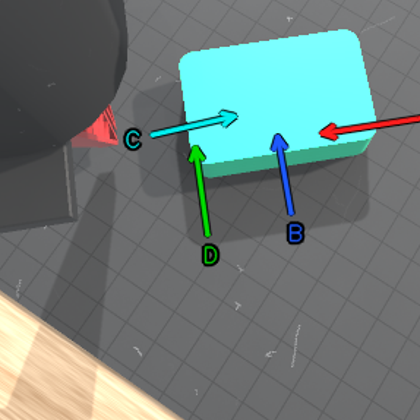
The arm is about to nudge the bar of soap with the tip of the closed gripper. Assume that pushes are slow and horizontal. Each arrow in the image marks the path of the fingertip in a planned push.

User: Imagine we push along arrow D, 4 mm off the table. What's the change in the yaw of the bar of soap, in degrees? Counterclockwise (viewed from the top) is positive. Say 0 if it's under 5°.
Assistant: -21
